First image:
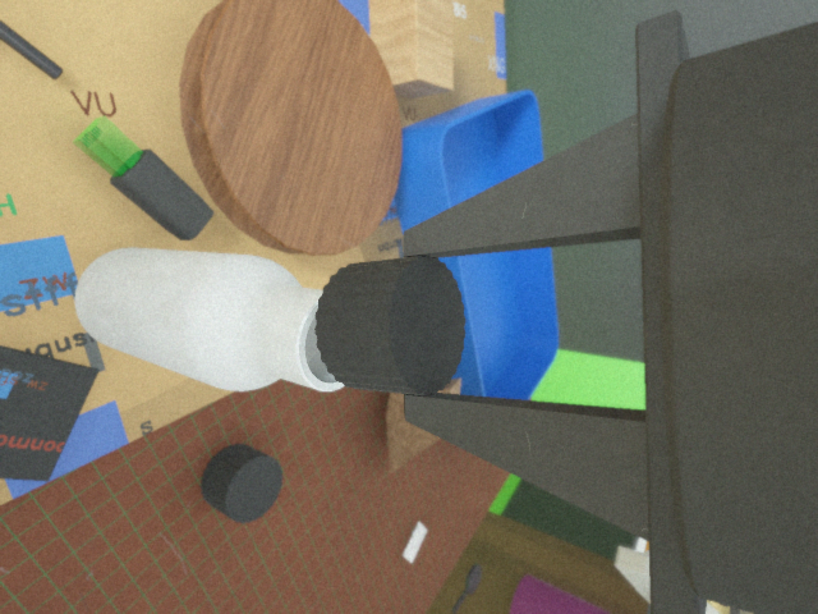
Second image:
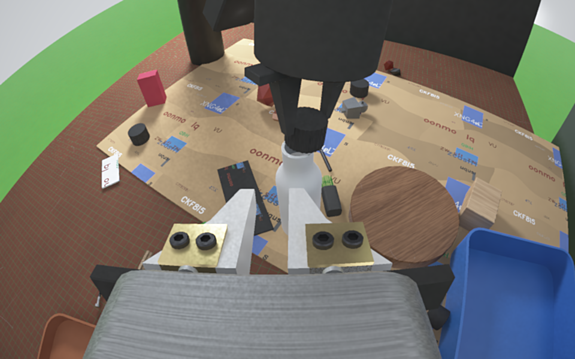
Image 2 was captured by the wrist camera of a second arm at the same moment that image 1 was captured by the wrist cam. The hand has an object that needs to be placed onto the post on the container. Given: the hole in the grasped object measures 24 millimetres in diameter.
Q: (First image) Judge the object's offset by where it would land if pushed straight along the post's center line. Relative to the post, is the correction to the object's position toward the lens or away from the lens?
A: Toward the lens

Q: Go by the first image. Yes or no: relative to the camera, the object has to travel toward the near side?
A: Yes

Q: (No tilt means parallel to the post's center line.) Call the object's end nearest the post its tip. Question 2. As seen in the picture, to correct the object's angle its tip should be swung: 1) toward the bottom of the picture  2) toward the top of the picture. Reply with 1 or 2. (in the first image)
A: 2

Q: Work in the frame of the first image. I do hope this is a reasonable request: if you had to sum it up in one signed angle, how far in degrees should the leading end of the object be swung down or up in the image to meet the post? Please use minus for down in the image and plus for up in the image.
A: +8°

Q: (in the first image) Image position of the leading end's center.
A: x=361, y=325

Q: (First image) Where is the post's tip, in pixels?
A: x=337, y=342

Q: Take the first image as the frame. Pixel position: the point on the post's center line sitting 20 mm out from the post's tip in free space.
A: x=404, y=356

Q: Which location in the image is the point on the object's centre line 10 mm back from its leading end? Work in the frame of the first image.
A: x=396, y=325

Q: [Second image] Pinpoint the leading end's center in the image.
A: x=304, y=140

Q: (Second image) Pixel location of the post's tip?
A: x=297, y=146

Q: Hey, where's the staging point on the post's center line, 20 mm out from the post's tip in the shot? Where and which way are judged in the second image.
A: x=296, y=125

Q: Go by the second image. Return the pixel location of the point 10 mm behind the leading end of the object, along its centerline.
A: x=305, y=128

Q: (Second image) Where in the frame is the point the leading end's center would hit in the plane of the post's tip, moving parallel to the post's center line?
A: x=304, y=145

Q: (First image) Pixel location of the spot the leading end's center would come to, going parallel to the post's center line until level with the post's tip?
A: x=345, y=322
